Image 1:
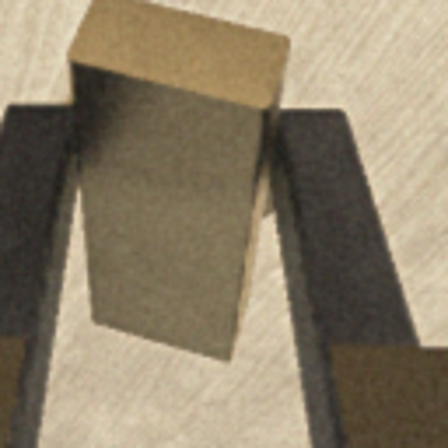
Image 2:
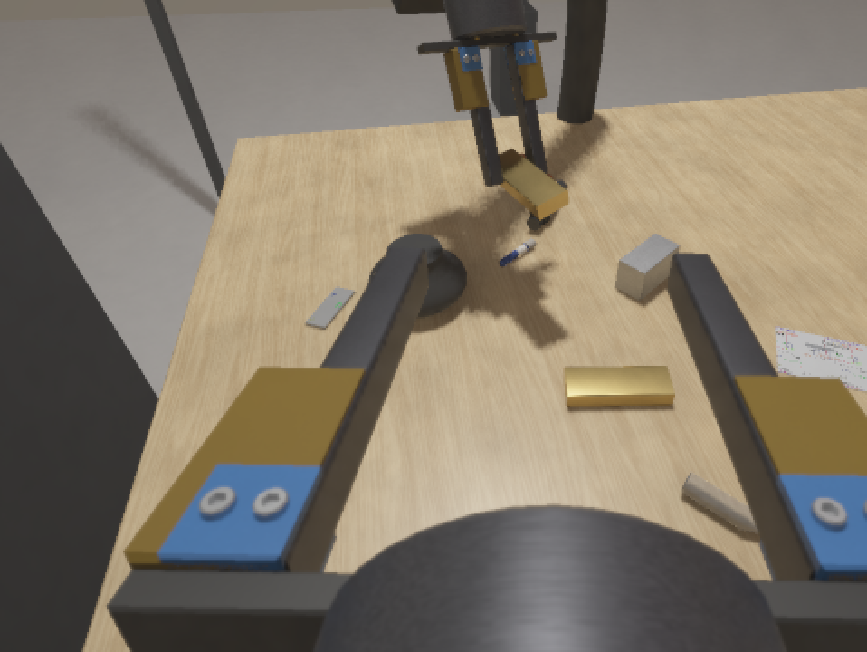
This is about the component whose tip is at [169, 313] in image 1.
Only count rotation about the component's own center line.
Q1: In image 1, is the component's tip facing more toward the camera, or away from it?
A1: away
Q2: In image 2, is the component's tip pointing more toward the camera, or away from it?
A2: toward
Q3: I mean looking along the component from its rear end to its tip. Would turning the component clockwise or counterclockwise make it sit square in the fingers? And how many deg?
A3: counterclockwise, 17°
